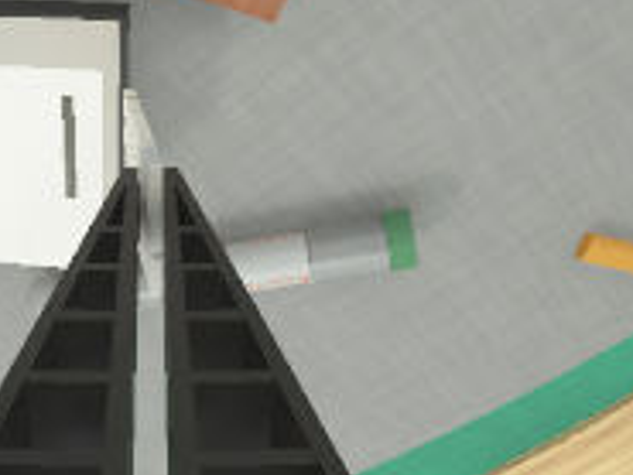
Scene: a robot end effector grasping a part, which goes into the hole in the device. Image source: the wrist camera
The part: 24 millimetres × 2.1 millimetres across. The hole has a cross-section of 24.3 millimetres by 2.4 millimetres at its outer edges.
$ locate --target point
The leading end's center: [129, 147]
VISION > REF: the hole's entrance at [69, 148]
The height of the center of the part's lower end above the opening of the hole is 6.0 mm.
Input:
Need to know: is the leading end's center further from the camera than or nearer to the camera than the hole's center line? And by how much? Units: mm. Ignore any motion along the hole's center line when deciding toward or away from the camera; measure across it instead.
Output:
8.1 mm nearer

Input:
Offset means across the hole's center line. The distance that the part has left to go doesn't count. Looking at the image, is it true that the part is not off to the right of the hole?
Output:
No

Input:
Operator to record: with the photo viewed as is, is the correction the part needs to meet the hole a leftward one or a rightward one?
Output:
Leftward

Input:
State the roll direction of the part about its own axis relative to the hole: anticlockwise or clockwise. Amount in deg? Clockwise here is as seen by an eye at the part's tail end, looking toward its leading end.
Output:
2° anticlockwise

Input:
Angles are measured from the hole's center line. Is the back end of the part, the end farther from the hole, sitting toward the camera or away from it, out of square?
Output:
Toward the camera

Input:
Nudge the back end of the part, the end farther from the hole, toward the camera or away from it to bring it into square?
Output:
Away from it

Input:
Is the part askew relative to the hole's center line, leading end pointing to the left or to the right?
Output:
Left
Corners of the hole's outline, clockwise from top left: [61, 95], [73, 95], [77, 198], [65, 197]
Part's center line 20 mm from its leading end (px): [145, 197]
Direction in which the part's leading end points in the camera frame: [-0.16, -0.48, 0.86]
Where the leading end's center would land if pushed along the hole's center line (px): [133, 131]
